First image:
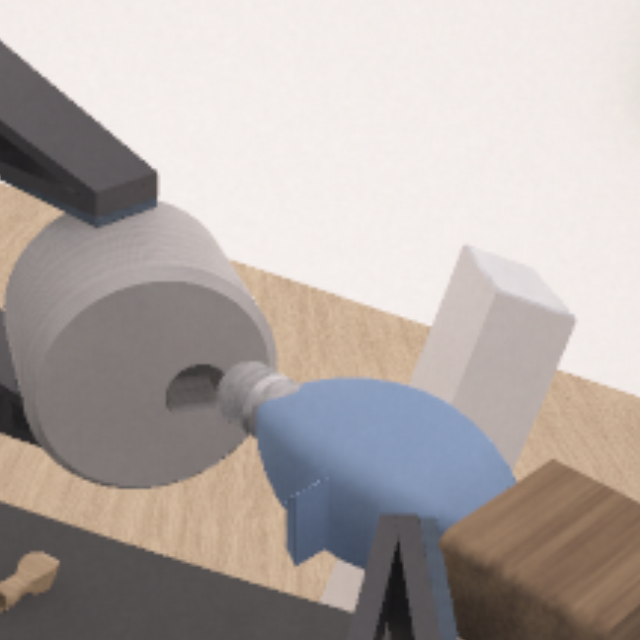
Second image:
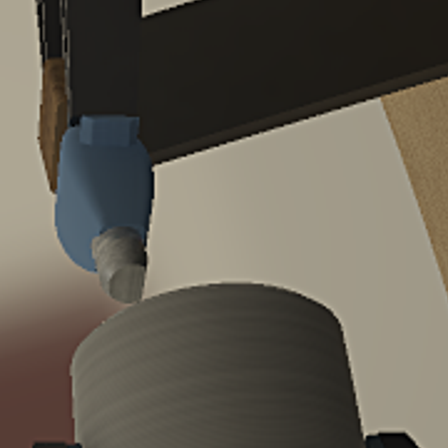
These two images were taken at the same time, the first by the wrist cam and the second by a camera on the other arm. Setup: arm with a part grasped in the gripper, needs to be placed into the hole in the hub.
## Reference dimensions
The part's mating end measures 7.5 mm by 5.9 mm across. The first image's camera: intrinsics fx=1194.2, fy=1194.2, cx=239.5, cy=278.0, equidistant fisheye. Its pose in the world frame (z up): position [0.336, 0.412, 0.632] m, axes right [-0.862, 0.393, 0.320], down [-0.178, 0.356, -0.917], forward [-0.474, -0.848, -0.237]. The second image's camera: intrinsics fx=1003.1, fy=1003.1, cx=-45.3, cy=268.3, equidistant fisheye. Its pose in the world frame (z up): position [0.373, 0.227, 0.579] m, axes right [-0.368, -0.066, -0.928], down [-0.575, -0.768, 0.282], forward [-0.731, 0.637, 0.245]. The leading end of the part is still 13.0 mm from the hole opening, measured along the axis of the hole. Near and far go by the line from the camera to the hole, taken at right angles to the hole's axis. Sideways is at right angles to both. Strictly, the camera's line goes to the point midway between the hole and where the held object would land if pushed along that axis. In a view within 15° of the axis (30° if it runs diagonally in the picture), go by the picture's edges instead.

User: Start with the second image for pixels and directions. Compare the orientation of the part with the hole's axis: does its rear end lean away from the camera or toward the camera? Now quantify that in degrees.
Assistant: away, 22 degrees

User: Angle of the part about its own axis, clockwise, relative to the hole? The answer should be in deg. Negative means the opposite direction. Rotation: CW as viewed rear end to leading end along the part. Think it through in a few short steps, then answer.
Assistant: Across its leading end, its midline runs from x=113, y=284 to x=149, y=284
Matched to the hole, that would run from x=113, y=284 to x=149, y=283
So it's rolled about 2° counterclockwise
So: -2

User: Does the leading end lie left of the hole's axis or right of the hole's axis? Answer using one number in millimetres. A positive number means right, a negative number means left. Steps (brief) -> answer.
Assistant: Leading end at x=131, y=284, hole at x=209, y=369
Gap along the axis ≈ 13.0 mm
Pushed straight in, it lands at x=140, y=375
Its miss has a component of 69.4 px left
Scale that way ≈ 8.2 px/mm
Offset = 69.4 / 8.2 = 8.5 mm
So: -8.5

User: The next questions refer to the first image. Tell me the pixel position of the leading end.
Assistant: x=237, y=388

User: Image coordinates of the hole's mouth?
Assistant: x=198, y=393

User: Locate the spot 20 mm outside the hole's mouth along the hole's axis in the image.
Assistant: x=243, y=487

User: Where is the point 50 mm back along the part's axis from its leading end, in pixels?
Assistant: x=607, y=603

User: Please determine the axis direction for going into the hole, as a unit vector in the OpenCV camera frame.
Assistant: [-0.28, -0.44, 0.86]

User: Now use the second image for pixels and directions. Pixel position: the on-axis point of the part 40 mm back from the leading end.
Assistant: x=85, y=142

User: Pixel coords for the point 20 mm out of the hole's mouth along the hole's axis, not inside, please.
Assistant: x=190, y=233

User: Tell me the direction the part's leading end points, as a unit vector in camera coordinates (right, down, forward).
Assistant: [0.04, 0.56, -0.83]

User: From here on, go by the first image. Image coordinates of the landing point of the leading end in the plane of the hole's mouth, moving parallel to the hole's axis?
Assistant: x=207, y=332

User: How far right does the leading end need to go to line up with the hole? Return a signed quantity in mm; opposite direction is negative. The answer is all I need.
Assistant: -4.4

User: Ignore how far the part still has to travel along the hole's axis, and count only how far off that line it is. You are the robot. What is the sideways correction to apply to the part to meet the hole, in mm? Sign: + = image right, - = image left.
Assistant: -4.4 mm
